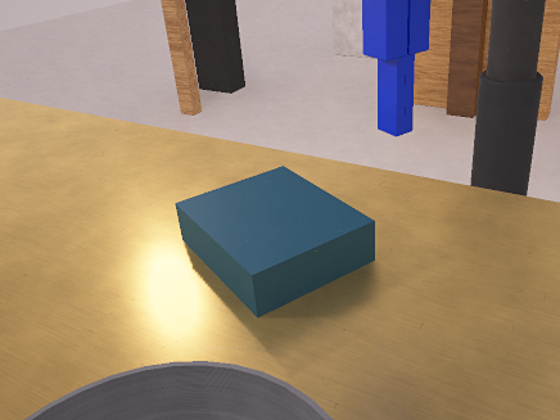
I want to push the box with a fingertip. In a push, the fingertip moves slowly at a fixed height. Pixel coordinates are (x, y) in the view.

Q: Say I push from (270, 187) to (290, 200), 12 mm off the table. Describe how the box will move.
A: It slides, and turns clockwise by about 10° (seen from above).
